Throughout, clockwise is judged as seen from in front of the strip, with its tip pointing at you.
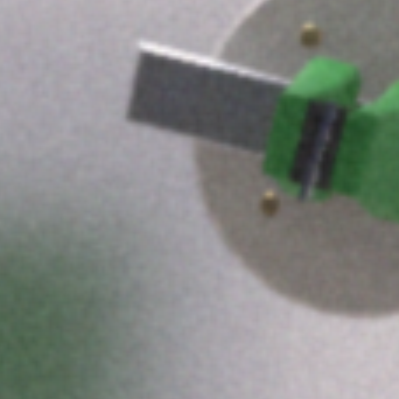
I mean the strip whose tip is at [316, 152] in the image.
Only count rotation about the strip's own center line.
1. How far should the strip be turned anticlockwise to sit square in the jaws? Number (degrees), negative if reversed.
+4.3
